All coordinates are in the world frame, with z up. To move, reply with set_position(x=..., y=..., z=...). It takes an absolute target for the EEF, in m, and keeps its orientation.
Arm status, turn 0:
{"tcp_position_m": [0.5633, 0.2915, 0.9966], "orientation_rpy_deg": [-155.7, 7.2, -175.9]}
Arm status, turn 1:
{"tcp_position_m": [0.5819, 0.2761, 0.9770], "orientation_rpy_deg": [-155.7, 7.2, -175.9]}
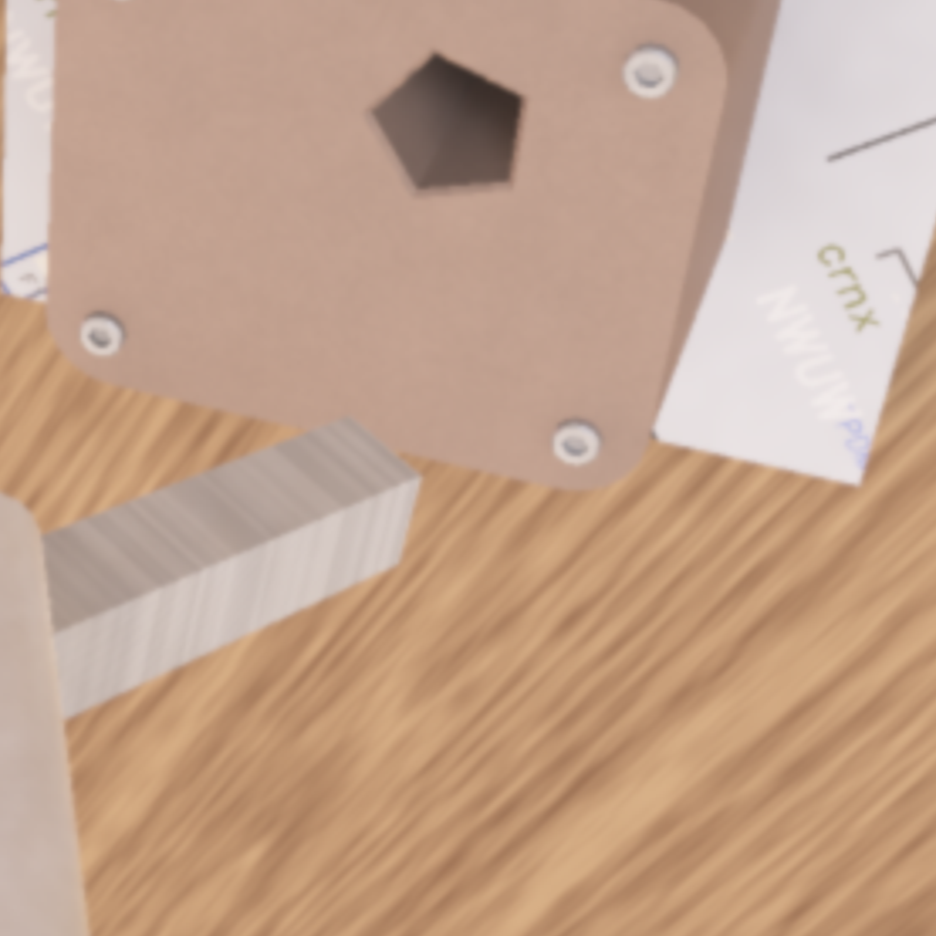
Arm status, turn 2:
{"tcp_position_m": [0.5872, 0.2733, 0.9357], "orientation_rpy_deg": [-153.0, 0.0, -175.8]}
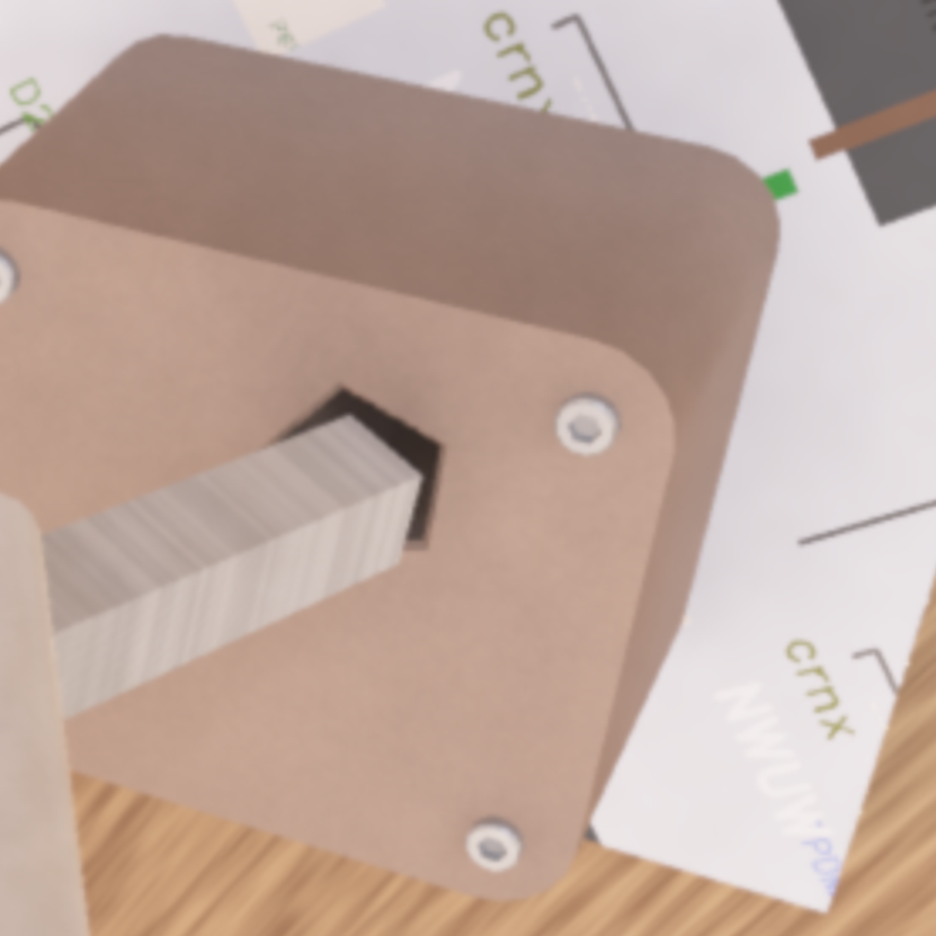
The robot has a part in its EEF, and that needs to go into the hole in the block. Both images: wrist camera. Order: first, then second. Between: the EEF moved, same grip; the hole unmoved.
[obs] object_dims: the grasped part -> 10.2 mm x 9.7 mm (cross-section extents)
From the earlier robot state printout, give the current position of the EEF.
[0.5872, 0.2733, 0.9357]

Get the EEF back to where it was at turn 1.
set_position(x=0.5819, y=0.2761, z=0.9770)
